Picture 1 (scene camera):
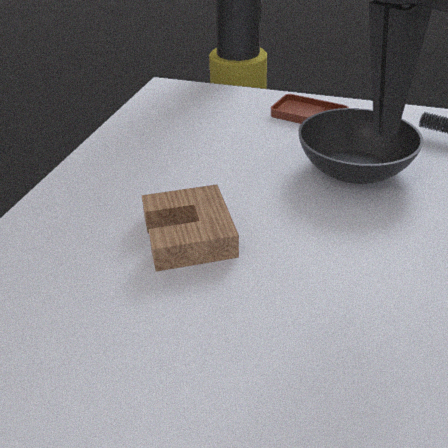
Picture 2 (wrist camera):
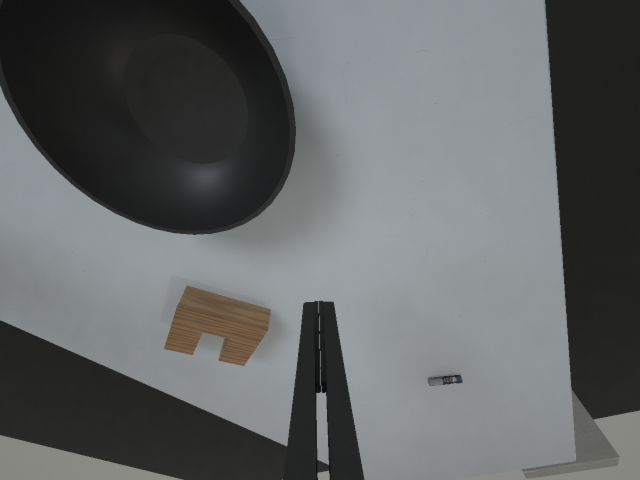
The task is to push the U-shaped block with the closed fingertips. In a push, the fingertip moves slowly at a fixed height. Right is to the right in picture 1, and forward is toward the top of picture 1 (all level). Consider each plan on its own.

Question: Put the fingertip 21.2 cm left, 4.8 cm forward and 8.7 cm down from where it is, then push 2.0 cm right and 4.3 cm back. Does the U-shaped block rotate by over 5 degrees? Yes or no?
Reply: Yes

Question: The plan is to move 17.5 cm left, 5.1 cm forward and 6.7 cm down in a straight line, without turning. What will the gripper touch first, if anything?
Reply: Nothing

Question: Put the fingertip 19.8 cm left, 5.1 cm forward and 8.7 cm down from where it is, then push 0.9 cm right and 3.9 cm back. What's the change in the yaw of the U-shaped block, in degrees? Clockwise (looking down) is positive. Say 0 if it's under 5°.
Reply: -13

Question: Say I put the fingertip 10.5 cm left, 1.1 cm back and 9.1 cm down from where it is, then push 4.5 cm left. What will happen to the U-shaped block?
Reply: It slides along with almost no turn.

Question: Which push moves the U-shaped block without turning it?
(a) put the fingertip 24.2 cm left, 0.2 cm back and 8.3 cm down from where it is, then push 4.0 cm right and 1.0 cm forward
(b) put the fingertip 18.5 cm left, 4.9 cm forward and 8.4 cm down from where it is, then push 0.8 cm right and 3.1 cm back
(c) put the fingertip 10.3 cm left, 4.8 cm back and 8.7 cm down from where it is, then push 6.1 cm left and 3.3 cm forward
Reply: (b)
